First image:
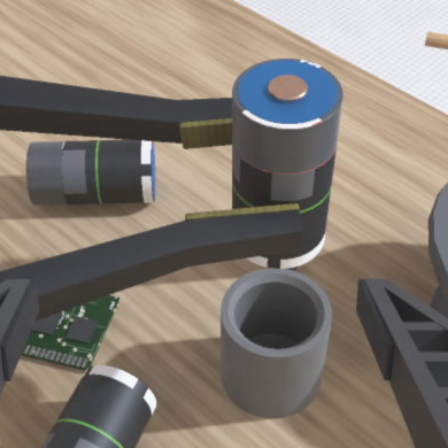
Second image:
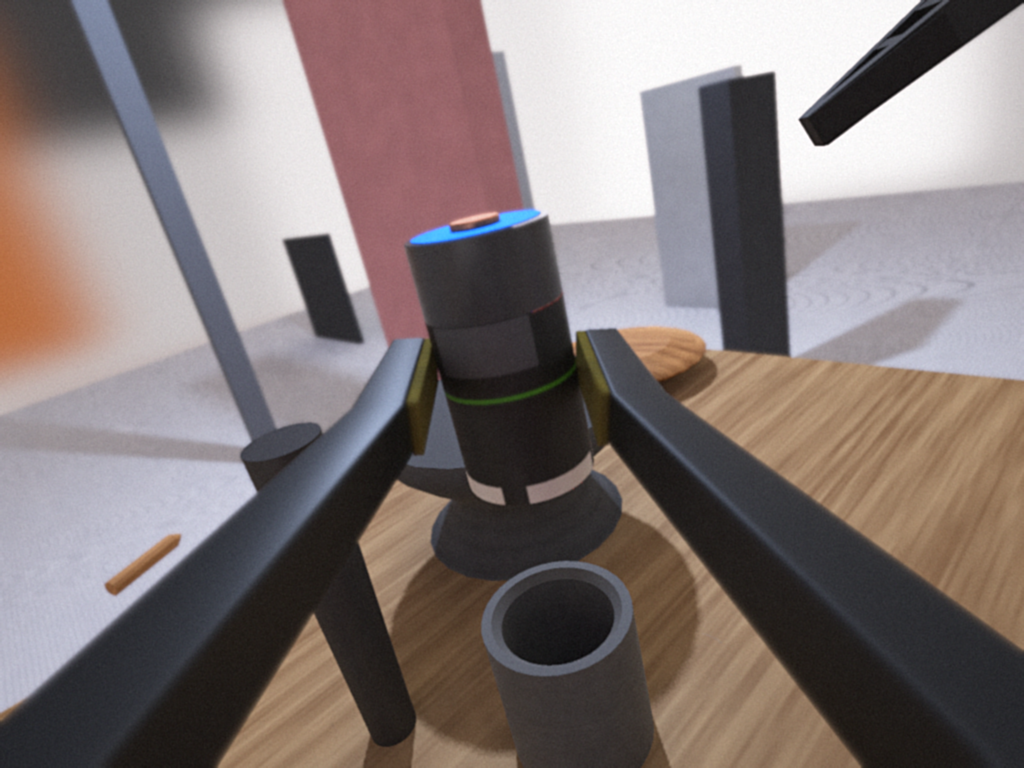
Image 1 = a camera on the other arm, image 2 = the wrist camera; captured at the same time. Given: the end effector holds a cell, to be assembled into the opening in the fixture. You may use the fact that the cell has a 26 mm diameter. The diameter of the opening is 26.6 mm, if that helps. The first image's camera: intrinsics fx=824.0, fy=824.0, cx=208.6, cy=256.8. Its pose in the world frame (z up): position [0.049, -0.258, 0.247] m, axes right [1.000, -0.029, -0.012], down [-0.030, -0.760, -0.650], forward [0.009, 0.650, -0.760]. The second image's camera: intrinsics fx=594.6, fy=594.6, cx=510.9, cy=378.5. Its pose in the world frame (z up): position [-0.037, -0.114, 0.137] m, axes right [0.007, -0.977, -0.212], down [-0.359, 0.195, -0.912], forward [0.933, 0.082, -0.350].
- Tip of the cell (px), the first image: (278, 233)
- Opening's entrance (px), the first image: (276, 310)
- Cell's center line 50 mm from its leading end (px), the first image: (287, 90)
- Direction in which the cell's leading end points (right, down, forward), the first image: [0.02, 0.65, 0.76]
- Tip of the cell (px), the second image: (531, 469)
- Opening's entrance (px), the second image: (555, 612)
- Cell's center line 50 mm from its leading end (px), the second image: (475, 225)
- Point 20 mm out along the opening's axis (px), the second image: (538, 541)
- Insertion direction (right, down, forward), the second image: [0.21, 0.91, 0.35]
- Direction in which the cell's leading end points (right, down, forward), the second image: [0.21, 0.91, 0.36]
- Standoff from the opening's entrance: 38.8 mm
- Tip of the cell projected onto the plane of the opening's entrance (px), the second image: (565, 615)
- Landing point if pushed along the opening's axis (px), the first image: (271, 316)
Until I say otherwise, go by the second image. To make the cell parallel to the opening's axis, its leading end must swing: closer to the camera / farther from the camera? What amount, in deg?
0 deg
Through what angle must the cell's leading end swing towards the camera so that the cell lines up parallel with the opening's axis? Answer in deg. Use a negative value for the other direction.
0
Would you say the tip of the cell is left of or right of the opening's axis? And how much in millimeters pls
Right, 2.0 mm
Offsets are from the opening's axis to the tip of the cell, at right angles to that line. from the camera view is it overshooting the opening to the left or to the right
to the right
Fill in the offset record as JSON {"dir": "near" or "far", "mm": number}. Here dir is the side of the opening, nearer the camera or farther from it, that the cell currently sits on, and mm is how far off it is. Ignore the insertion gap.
{"dir": "near", "mm": 1.8}
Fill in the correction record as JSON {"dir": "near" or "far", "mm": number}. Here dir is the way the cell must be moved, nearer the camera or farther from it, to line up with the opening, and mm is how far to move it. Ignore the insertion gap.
{"dir": "far", "mm": 1.8}
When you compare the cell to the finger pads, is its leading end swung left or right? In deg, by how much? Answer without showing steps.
Right, 9 deg
